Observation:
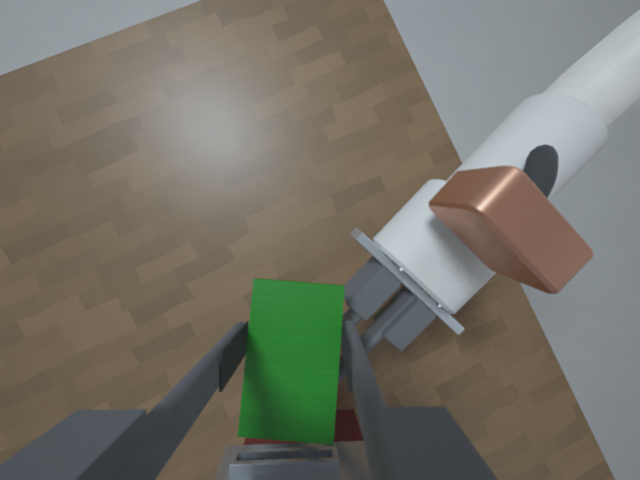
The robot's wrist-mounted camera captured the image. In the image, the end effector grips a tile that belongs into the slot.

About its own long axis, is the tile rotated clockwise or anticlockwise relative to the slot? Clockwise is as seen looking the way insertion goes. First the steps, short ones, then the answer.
Across its tip, its midline runs from [238, 433] to [333, 442]
Matched to the slot, that would run from [237, 436] to [332, 439]
So it's rolled about 5° clockwise
Answer: clockwise
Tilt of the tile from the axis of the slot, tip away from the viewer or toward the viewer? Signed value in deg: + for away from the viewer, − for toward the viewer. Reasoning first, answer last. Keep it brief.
If it were straight, the tile would be seen about 56° from end-on
It's seen about 58° from end-on
Its back end leans 58 - 56 = 2° away from the viewer, so its tip points toward the viewer
Answer: -2
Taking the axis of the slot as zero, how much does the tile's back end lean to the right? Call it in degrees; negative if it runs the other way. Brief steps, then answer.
Tip at [285, 438]
50 mm back along its center line: [294, 335]
If it were straight, that would be at [288, 336]
The difference has a component of 6.2 px to the right
At about 1.95 px/mm, that's 6.2 / 1.95 = 3.2 mm
Its back end leans asin(3.2 / 50) = 4° that way, so its tip points to the left
Answer: 4
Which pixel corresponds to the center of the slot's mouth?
[285, 454]
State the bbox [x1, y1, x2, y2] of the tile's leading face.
[237, 430, 333, 445]
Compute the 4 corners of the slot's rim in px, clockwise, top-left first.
[237, 452], [332, 449], [333, 457], [235, 460]
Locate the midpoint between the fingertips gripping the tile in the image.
[295, 335]
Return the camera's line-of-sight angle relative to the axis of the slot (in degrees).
54°
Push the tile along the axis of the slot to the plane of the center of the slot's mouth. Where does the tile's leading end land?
[285, 455]
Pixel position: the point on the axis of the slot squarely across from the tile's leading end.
[285, 437]
